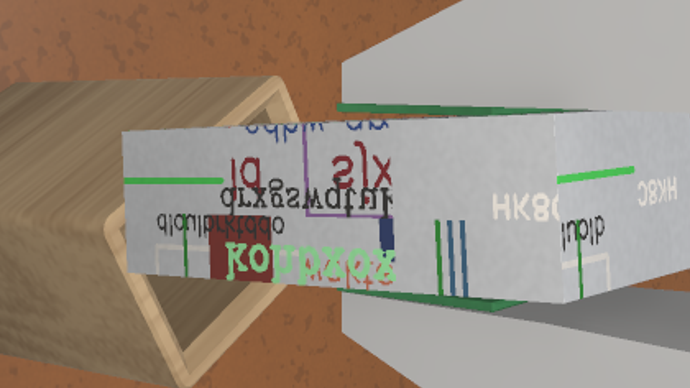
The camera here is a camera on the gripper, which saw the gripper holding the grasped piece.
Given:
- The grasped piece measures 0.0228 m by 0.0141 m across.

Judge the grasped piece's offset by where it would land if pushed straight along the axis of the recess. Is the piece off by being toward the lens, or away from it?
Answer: Toward the lens, 5.3 mm.
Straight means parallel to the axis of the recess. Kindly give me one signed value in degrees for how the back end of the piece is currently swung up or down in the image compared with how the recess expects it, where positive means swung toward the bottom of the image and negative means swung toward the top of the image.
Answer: -2°
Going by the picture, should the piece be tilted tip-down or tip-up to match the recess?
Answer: tip-up
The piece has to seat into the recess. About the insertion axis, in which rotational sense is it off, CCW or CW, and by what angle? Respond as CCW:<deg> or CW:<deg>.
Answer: CW:30
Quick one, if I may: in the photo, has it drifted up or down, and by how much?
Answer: Up, 3.4 mm
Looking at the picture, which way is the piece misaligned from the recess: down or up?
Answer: Up
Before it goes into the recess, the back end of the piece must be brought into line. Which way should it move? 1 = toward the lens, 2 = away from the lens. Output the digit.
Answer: 2
